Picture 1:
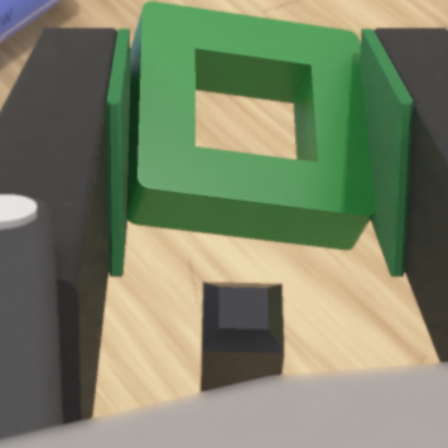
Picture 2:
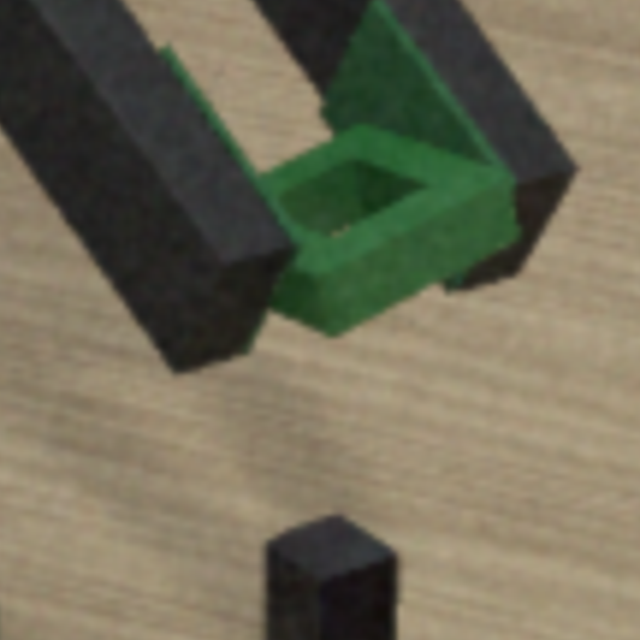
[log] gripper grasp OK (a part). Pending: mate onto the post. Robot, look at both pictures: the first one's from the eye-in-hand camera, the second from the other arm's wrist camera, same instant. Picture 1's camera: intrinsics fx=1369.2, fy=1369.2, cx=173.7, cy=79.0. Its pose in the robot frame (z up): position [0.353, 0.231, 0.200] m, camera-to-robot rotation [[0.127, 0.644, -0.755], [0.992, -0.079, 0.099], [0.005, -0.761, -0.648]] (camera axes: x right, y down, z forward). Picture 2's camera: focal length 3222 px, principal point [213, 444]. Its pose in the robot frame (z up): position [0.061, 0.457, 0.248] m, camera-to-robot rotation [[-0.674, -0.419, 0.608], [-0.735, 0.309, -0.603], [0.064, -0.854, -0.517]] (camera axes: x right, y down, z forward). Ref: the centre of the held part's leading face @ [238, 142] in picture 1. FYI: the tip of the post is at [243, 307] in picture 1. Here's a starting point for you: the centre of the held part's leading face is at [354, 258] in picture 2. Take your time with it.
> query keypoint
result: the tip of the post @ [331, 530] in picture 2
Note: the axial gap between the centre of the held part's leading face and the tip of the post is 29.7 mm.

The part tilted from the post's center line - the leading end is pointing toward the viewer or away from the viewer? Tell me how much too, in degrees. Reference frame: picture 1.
away, 3°
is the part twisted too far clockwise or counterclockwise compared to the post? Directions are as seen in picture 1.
counterclockwise
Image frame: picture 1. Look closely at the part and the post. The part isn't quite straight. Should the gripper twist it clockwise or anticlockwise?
clockwise
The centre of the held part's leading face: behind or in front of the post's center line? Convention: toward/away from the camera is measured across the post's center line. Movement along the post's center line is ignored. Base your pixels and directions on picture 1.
behind
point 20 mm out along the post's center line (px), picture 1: [250, 206]
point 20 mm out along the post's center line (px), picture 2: [333, 350]
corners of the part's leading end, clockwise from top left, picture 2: [189, 279], [374, 183], [524, 237], [333, 341]
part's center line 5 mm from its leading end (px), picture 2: [344, 213]
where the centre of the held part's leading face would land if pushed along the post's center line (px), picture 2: [350, 530]
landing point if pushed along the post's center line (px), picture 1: [229, 300]
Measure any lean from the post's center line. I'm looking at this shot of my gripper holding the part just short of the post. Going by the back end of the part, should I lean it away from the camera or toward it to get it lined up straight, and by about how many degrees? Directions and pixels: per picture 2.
Away from the camera, 4°
